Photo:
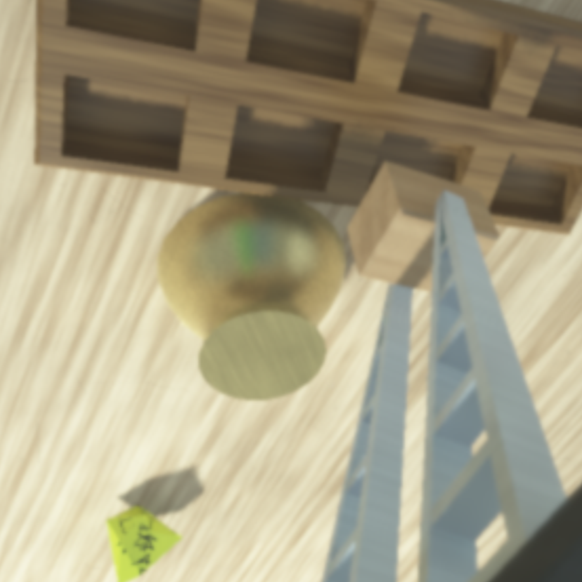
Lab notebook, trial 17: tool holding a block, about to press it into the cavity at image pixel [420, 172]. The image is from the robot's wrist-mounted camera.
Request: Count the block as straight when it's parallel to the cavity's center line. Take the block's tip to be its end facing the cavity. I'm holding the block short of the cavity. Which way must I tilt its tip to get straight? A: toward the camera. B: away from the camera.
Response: B
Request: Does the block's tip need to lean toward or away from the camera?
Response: It needs to lean away from the camera.
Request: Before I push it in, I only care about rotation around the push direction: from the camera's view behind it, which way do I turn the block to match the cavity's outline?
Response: Counterclockwise
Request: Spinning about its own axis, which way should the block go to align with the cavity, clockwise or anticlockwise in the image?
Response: It should go anticlockwise.
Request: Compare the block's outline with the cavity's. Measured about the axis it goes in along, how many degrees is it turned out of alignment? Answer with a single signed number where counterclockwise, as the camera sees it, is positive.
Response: -10 degrees
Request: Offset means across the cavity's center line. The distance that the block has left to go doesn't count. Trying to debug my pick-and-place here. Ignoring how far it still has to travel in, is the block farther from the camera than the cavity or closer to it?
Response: Closer
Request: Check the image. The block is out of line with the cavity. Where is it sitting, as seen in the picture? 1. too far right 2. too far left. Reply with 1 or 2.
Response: 2
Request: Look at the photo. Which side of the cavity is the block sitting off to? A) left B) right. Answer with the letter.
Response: A
